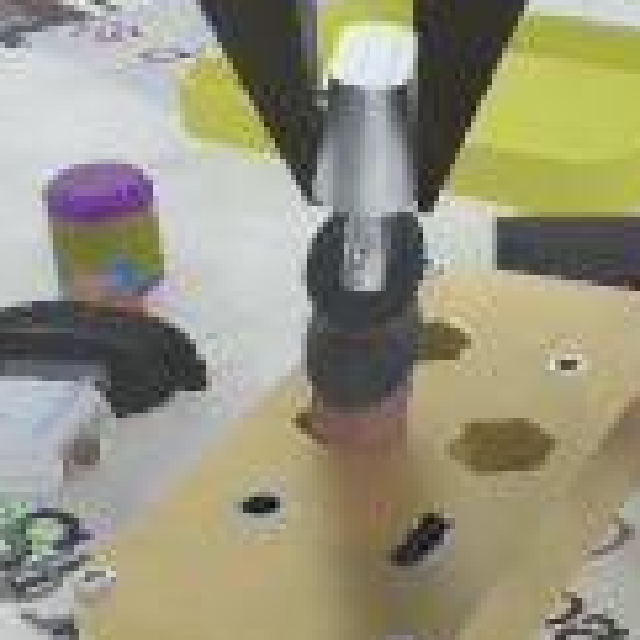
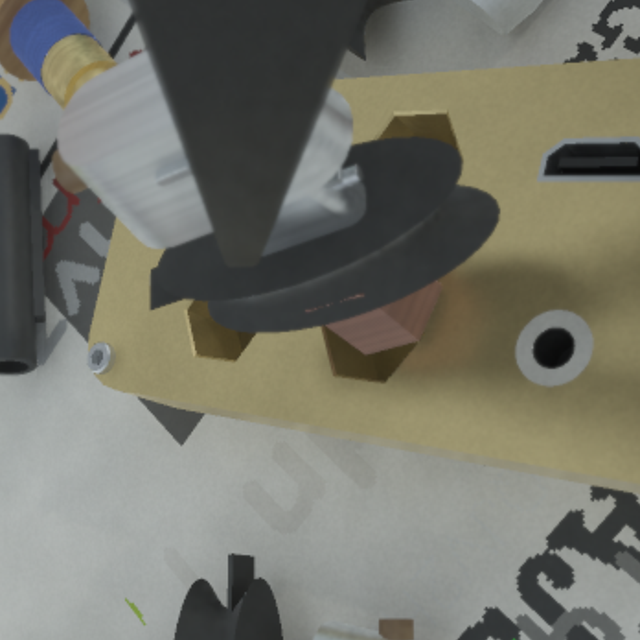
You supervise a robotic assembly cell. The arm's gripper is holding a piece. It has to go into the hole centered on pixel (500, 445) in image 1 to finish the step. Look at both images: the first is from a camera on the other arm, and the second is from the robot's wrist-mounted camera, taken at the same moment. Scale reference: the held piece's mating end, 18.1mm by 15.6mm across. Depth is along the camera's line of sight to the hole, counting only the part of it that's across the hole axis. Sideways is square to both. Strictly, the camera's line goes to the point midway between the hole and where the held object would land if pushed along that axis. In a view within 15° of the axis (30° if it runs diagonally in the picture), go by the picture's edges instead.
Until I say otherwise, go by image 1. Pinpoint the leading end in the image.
(360,424)
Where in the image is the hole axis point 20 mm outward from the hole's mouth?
(498,332)
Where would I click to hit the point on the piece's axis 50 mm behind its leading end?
(371,134)
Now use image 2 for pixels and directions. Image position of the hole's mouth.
(408,161)
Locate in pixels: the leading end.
(390,304)
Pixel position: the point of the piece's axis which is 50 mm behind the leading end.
(208,149)
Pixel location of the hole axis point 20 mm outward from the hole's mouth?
(347,109)
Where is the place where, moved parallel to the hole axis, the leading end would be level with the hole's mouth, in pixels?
(393,305)
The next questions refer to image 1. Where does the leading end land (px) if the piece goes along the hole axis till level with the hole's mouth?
(361,429)
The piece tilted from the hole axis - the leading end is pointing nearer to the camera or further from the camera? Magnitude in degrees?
Further, 2.4°
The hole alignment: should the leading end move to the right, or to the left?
Right
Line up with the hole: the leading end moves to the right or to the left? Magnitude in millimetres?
Right, 23 mm
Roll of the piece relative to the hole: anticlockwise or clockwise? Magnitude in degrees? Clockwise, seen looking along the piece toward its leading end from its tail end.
Anticlockwise, 21.0°
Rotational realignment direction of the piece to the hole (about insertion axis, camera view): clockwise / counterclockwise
clockwise
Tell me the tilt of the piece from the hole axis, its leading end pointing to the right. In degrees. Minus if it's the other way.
-5.4
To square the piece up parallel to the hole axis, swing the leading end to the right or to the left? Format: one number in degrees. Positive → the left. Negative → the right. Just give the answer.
-5.4
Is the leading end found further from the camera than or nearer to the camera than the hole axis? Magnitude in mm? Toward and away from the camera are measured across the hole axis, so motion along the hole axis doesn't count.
Further, 7 mm
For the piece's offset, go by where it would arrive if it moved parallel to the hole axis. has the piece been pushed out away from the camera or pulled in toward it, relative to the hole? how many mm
pushed out away from the camera, 7 mm
